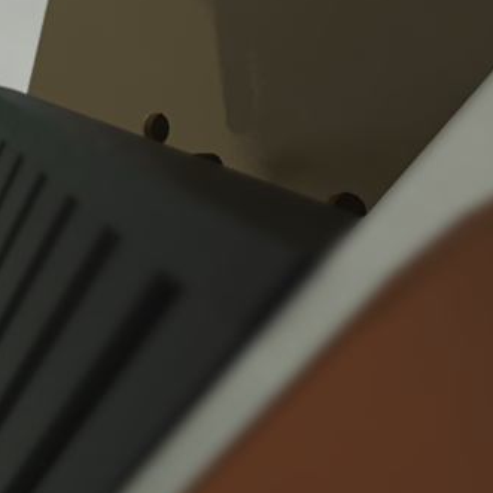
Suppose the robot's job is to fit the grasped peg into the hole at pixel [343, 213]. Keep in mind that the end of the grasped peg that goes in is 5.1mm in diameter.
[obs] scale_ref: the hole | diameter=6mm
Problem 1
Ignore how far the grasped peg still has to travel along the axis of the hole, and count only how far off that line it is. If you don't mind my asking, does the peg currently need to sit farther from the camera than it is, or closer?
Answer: closer
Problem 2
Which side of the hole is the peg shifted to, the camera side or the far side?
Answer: The far side, 15 mm.
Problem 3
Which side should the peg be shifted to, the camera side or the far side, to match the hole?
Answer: The camera side, 15 mm.
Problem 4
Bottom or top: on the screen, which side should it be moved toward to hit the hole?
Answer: bottom
